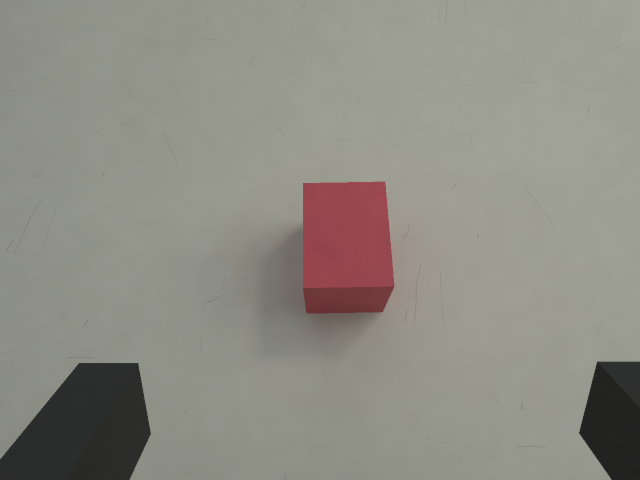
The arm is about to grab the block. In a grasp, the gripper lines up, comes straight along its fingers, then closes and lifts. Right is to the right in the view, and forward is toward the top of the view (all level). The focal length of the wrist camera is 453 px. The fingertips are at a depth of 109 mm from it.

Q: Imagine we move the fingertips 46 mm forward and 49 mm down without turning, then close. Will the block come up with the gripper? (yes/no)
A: no

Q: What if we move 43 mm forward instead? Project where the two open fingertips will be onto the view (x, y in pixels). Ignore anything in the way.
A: (168, 234) and (547, 232)

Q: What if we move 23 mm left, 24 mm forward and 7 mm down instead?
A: (86, 309) and (468, 307)

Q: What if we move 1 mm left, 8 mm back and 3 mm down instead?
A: (141, 432) and (582, 431)

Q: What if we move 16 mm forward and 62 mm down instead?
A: (210, 368) and (489, 367)
